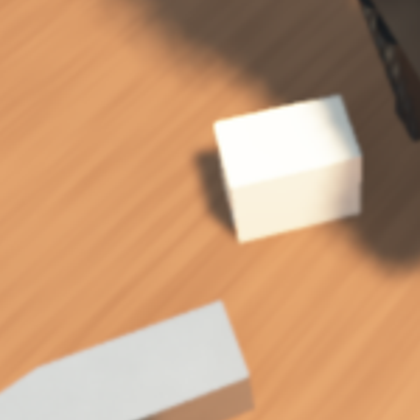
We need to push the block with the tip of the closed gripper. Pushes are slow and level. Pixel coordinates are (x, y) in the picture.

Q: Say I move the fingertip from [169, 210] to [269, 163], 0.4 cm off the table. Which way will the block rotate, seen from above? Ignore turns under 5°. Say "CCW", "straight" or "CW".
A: CW
